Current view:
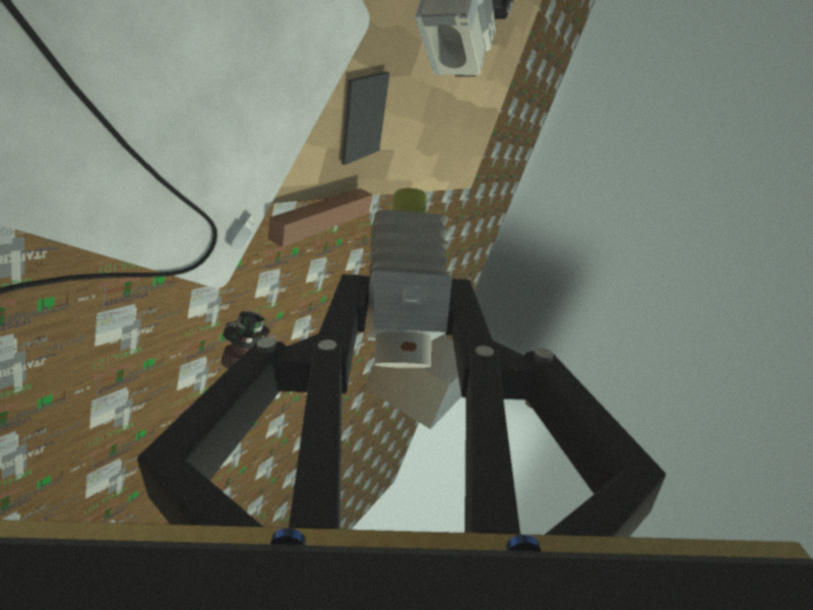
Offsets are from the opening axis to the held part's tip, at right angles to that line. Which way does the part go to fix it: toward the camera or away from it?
Toward the camera, 1.7 mm.
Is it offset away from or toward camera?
Away
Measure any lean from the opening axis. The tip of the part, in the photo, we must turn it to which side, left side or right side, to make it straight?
right
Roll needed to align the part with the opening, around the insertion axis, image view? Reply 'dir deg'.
ccw 26
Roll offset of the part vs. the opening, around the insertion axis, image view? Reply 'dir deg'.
cw 26
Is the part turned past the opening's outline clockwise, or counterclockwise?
clockwise
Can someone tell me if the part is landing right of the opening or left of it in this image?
It's landing right of it.
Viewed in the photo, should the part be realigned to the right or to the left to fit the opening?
Left
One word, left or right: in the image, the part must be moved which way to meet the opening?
left
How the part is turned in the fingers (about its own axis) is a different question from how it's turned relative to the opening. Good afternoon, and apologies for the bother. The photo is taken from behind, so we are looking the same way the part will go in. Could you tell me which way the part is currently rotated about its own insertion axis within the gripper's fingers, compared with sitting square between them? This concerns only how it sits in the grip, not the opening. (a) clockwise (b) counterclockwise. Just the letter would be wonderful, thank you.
a
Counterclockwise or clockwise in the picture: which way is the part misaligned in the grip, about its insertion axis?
clockwise
